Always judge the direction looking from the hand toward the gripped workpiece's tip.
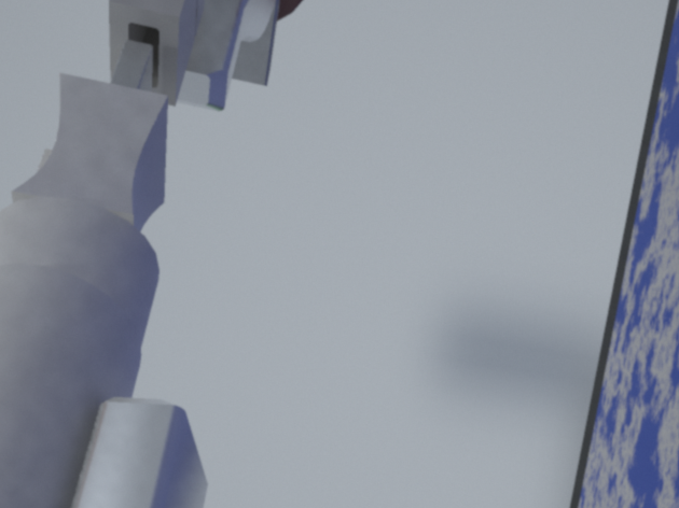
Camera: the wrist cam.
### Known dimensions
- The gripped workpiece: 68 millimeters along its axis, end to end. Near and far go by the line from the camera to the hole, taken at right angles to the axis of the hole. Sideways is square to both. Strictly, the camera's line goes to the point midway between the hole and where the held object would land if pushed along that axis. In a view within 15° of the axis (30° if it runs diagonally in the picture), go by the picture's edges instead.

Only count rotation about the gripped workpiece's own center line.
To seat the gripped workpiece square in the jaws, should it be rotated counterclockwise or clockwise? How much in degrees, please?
Counterclockwise, 12 degrees
